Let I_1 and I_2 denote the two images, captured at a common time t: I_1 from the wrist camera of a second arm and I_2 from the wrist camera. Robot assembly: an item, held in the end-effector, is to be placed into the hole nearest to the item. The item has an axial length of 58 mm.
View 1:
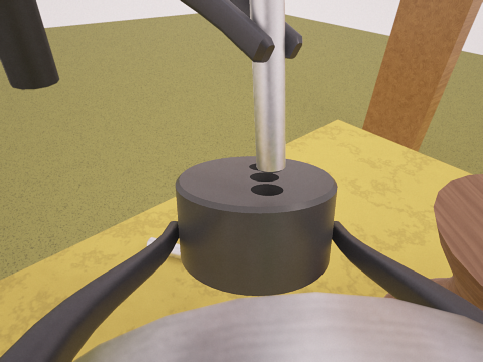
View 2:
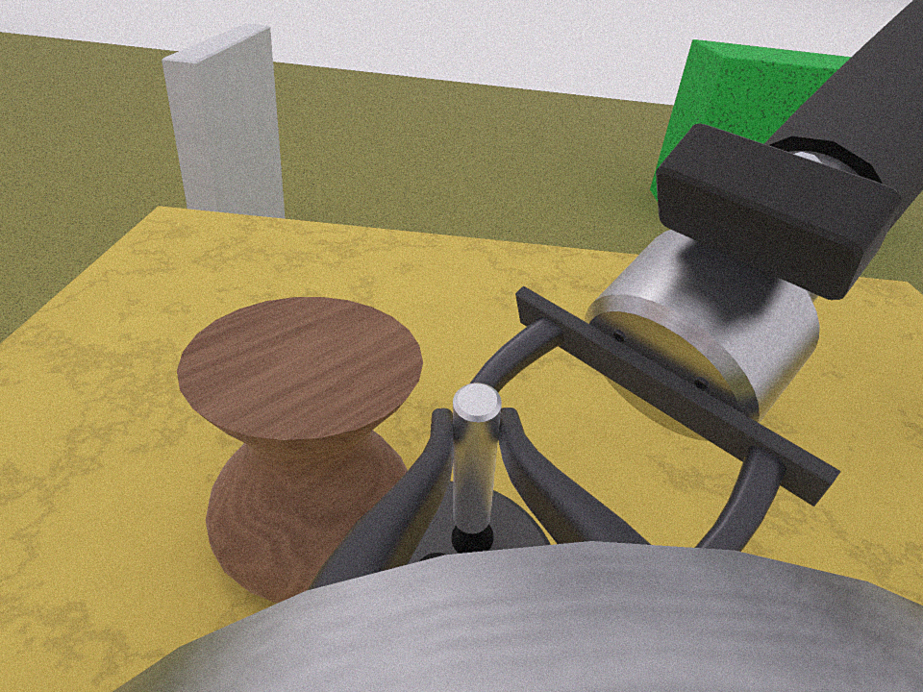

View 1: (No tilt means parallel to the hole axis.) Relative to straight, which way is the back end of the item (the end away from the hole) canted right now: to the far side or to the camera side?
Camera side

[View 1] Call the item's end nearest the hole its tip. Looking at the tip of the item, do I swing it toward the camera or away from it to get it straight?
Toward

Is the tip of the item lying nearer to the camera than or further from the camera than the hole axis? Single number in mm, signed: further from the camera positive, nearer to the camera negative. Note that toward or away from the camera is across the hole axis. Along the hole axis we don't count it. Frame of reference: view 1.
-2

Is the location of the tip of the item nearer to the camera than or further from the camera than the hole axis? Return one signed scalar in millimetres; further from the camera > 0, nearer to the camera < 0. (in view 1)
-2

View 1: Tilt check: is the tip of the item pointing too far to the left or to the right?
right

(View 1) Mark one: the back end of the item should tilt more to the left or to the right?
right
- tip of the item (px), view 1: (270, 168)
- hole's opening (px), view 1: (266, 189)
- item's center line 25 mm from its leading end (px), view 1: (269, 101)
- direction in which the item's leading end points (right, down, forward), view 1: [0.06, 0.91, 0.40]
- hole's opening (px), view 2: (472, 537)
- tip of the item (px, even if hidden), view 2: (471, 517)
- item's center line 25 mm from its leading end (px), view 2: (473, 474)
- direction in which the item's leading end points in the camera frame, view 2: [-0.01, 0.67, 0.75]
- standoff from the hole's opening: 9 mm
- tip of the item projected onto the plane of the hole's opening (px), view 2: (473, 530)
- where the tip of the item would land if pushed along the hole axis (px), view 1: (270, 191)
